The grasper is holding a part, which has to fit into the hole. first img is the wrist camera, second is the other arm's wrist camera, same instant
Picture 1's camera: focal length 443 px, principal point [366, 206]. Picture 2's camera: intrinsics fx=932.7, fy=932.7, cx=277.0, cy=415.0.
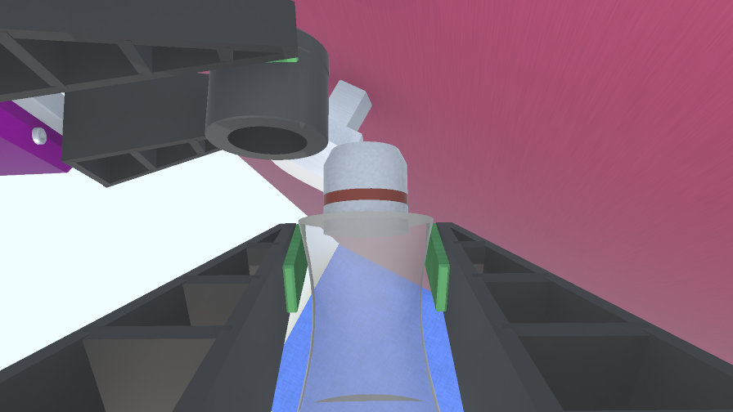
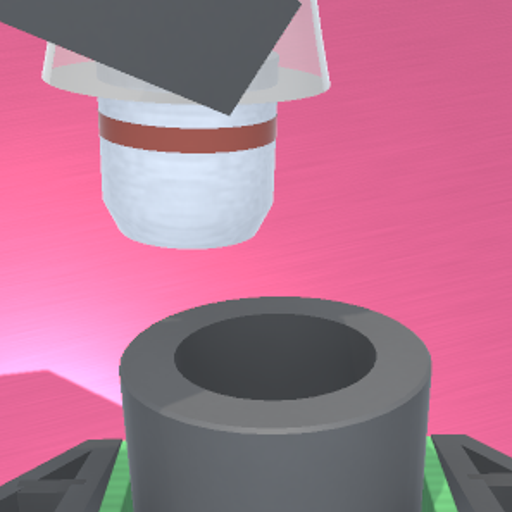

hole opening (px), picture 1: [268, 141]
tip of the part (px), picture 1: [365, 151]
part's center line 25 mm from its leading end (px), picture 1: [366, 250]
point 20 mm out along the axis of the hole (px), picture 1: [265, 213]
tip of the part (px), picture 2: [188, 227]
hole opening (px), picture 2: [275, 352]
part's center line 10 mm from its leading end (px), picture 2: [188, 146]
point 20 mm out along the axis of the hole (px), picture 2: [272, 162]
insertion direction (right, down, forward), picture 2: [0.01, 0.87, 0.49]
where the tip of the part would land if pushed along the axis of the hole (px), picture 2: [191, 270]
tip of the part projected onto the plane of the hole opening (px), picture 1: [364, 130]

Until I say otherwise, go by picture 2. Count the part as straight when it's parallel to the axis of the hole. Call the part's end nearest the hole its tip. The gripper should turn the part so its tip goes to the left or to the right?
So the tip goes to the right.

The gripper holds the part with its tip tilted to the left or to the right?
The tip is tilted to the left.

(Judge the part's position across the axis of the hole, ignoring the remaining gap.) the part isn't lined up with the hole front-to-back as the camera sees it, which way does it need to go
forward, toward the camera

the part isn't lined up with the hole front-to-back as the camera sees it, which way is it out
back, away from the camera
